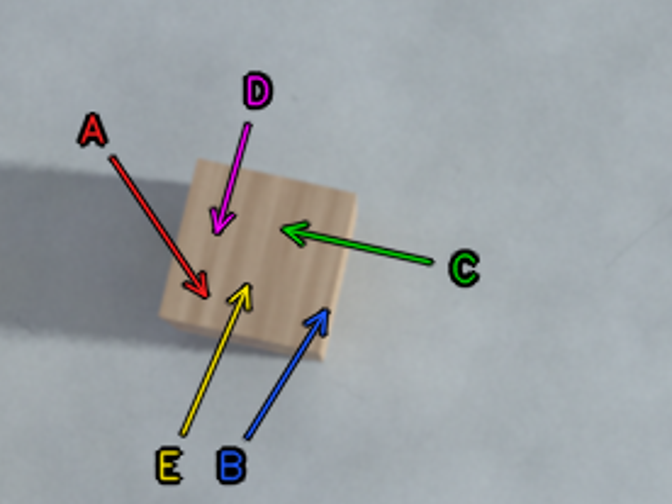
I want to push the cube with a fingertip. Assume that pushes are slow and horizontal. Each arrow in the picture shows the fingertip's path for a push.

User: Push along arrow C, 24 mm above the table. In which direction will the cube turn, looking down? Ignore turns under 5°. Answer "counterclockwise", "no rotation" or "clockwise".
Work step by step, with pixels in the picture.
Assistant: The push goes from (430, 262) to (285, 229).
In the picture, it goes mostly left.
The center of mass is at (263, 264).
The push's line passes above the center of mass.
Pushing left, above the center of mass, turns it counterclockwise.
Answer: counterclockwise
